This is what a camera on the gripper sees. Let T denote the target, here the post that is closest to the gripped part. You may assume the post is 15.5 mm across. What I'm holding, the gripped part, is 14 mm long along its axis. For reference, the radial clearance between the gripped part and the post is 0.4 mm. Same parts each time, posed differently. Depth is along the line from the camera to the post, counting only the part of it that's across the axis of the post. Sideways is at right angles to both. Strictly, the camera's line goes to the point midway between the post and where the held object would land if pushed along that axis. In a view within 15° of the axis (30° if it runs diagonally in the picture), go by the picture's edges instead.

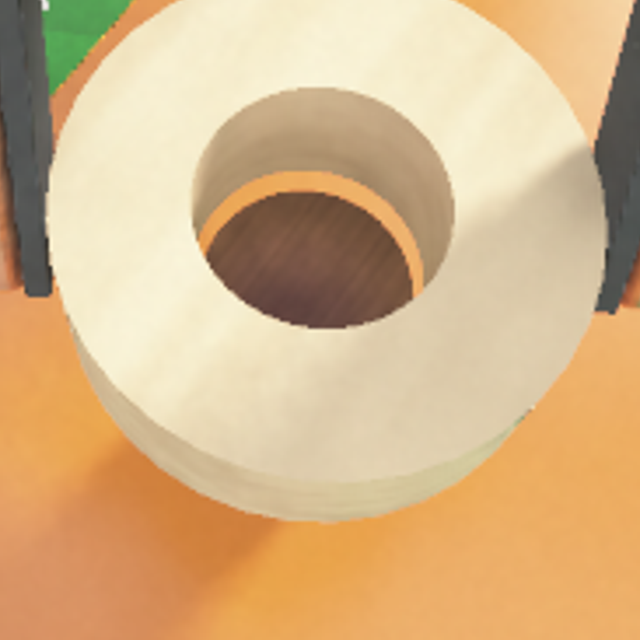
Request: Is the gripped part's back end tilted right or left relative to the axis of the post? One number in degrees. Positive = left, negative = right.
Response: 0

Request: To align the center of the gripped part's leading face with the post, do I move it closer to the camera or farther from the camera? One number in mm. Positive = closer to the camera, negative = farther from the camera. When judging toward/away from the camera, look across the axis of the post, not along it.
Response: +0.1

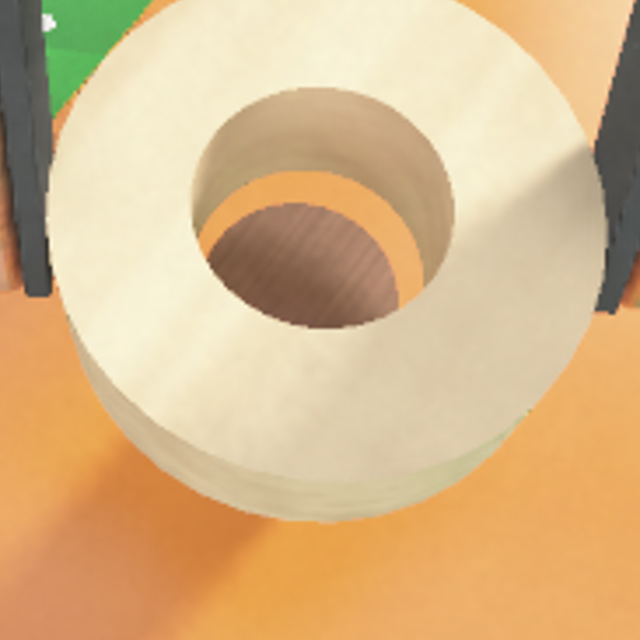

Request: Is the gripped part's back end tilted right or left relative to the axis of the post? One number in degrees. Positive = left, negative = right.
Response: 0

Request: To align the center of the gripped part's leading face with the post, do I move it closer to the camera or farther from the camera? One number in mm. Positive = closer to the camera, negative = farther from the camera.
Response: -1.9

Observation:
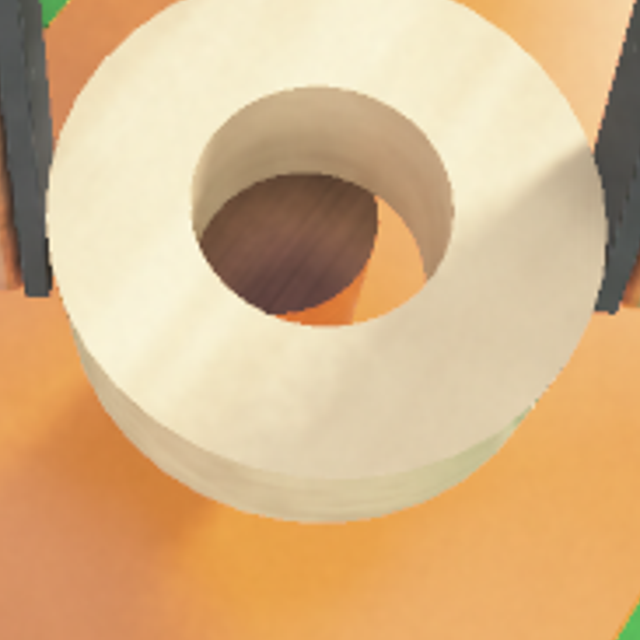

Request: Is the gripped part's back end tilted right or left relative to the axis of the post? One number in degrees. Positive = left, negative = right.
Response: 0

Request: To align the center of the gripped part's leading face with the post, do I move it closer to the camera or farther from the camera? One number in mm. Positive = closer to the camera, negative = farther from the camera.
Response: -4.6

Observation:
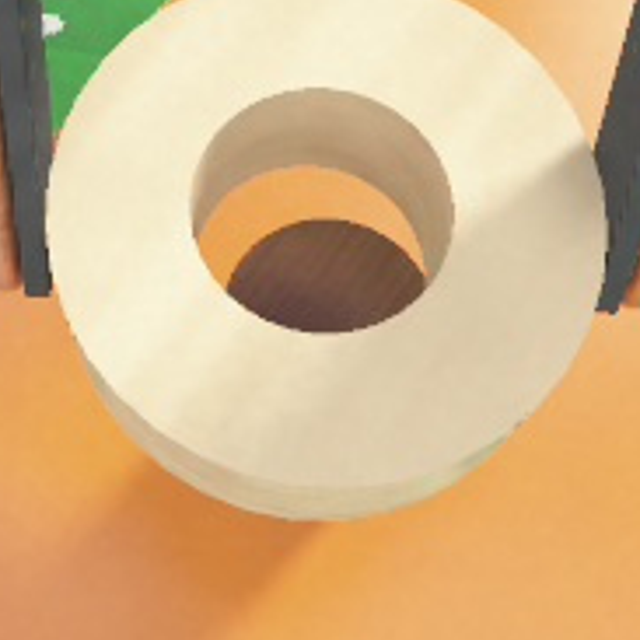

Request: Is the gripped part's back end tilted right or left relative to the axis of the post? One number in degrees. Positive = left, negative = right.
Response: 0

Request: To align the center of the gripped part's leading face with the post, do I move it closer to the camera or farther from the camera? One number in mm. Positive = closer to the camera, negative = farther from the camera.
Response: +1.8

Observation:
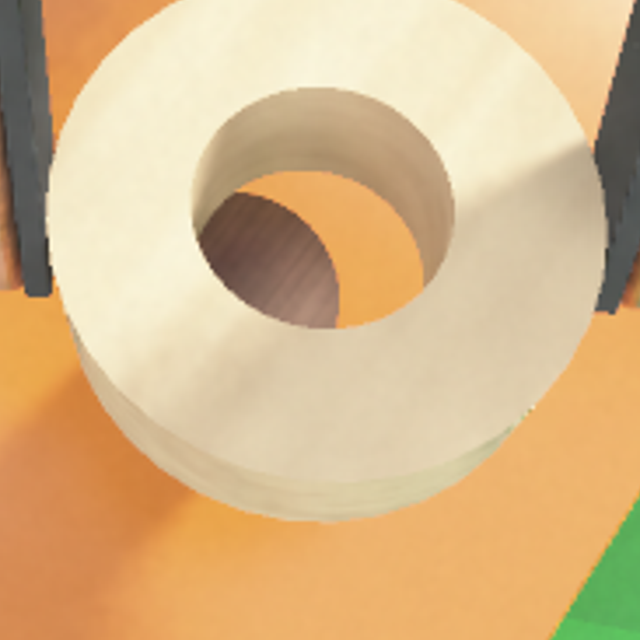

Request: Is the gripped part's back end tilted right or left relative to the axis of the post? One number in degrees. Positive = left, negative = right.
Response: +8

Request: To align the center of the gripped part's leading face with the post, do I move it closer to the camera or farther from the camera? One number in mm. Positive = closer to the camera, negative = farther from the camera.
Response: +3.3

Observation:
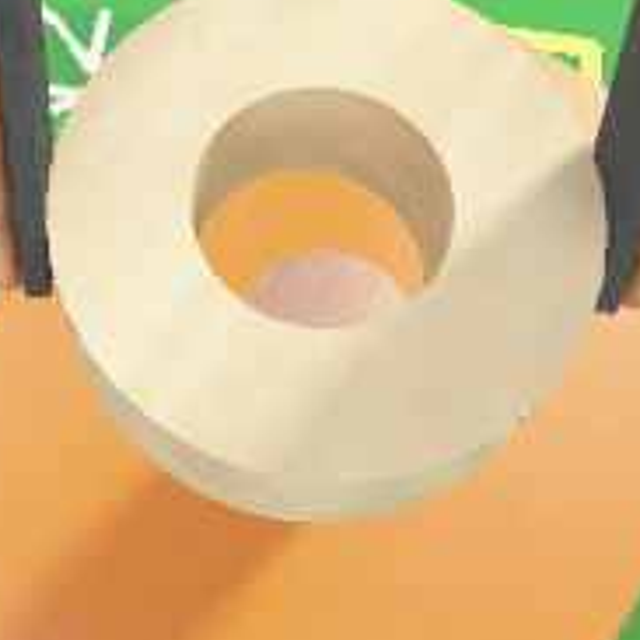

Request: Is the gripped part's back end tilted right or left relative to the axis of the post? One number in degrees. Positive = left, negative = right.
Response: +1

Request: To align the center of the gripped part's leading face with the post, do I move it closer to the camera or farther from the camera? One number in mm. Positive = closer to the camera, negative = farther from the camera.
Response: -9.0

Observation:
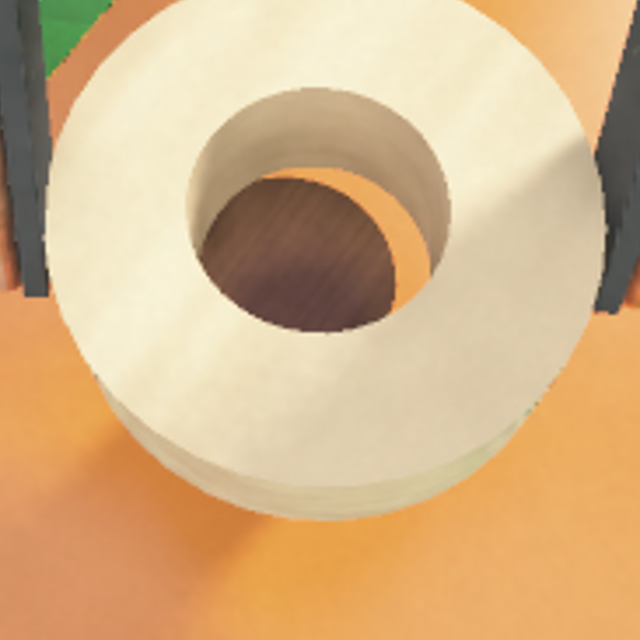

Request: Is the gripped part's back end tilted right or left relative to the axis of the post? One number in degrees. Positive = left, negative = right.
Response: +2

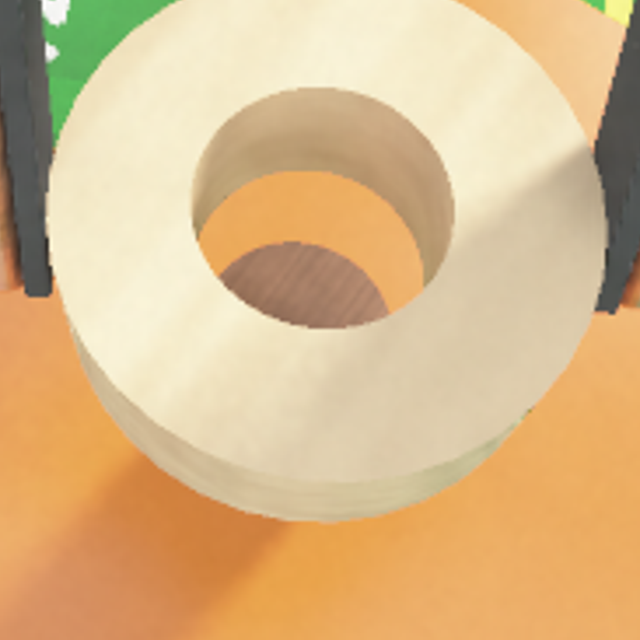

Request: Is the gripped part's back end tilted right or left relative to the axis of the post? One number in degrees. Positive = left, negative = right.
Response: 0

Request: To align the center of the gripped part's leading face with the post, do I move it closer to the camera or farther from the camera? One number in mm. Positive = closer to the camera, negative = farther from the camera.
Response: 0.0
